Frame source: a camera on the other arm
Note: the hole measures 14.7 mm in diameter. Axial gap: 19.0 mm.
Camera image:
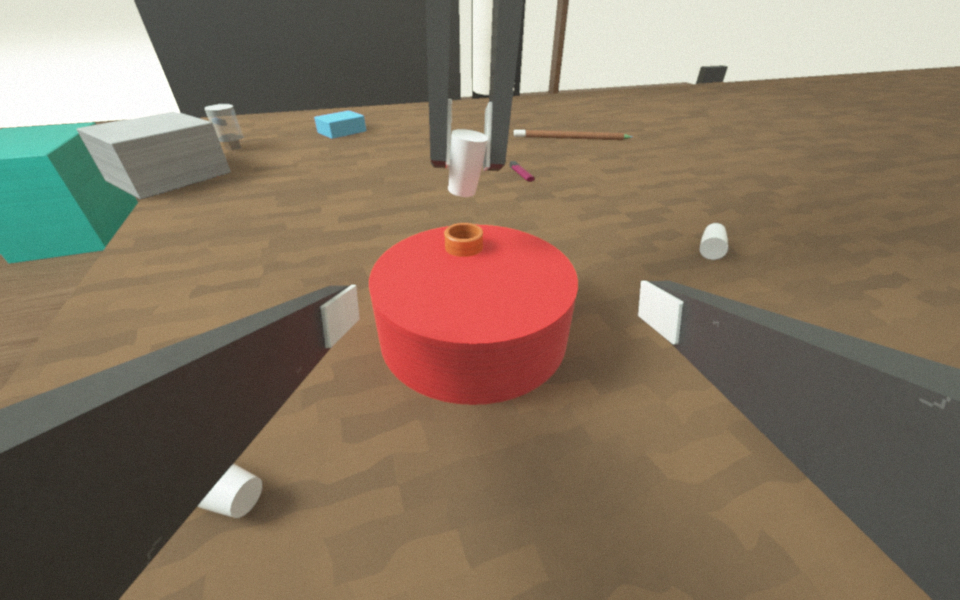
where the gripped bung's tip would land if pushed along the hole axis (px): (462, 229)
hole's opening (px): (463, 231)
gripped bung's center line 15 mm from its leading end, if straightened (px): (461, 157)
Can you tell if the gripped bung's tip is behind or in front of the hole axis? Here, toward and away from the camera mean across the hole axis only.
behind
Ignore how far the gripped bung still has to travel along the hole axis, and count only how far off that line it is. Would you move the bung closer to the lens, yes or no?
Yes
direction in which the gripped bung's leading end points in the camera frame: [-0.16, 0.79, 0.60]
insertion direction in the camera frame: [-0.01, 0.80, 0.61]
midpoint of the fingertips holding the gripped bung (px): (467, 168)
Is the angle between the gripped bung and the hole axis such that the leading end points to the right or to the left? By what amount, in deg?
9° left
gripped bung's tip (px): (461, 191)
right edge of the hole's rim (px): (479, 231)
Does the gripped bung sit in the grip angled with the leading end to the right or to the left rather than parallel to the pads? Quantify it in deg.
5° left
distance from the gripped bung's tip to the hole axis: 2.5 mm
